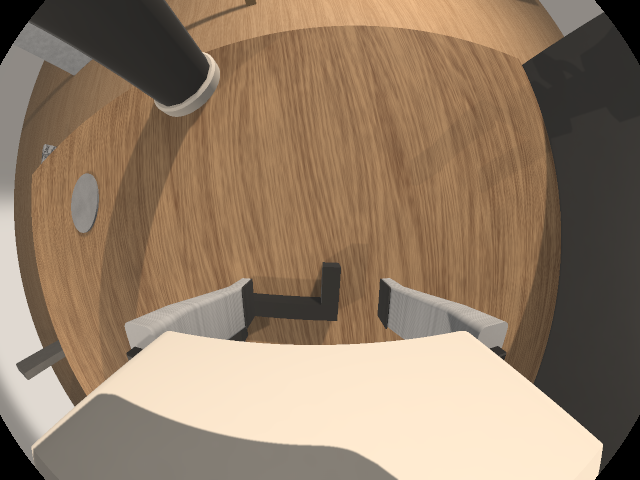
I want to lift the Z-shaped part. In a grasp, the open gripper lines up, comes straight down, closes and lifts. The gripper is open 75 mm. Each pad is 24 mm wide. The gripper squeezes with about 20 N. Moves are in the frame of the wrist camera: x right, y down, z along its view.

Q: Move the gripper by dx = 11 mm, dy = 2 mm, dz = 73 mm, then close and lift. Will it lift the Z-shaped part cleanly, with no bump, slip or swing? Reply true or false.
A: false

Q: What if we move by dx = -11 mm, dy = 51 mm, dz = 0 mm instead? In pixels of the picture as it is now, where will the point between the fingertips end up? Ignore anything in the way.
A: (300, 372)

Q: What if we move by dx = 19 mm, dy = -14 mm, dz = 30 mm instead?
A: (343, 268)
